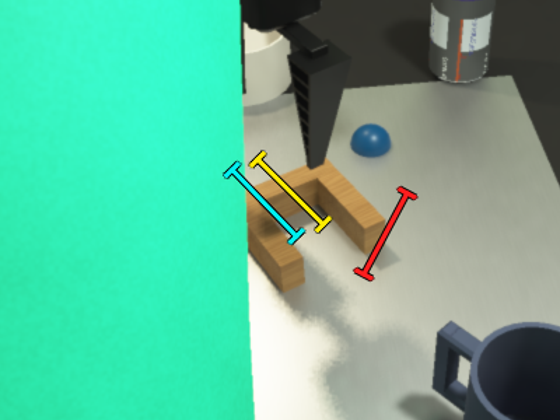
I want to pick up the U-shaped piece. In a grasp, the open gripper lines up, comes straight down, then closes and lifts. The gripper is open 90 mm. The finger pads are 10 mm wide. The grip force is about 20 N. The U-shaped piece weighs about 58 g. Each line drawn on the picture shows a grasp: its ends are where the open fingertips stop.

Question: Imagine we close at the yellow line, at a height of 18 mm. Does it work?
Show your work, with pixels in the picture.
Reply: Open fingertips: (257, 159) and (323, 224)
Way in: clear.
The fingers overlap it by 9 mm from their tips.
Width at the pads: 17 mm
Once gripped, the pads press on it head-on.
Weight: about 58 g
Center of mass: (300, 215), 25 mm horizontally from the middle of where it's gripped
The pads can hold that.
Answer: Yes.
